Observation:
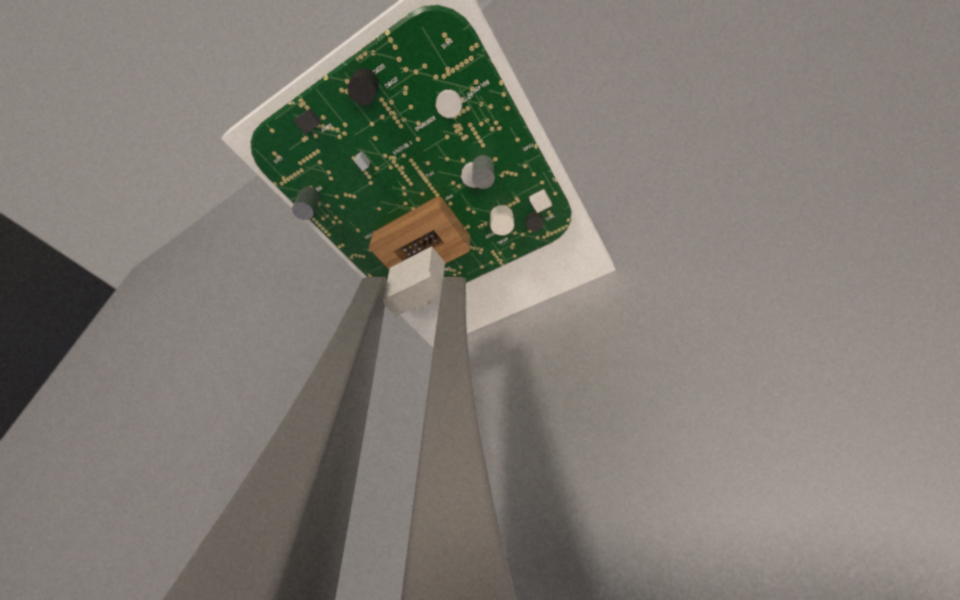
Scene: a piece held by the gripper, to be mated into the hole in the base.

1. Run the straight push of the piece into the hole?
Yes. It's lined up and straight, so push it straight in.
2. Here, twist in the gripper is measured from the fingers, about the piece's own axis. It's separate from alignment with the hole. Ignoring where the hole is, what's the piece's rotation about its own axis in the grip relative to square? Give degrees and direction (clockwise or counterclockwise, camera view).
31° counterclockwise
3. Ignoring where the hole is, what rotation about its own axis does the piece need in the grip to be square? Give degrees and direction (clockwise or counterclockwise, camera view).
31° clockwise
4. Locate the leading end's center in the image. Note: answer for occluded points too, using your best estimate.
(417, 264)
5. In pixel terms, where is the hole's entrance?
(419, 248)
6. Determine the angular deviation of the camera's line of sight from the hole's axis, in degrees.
37°
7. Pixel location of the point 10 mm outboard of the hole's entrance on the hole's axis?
(416, 268)
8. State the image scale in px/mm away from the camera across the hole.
2.6
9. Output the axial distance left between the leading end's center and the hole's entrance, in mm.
8 mm
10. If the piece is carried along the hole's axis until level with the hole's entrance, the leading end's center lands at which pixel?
(419, 248)
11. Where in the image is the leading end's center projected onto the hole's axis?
(417, 264)
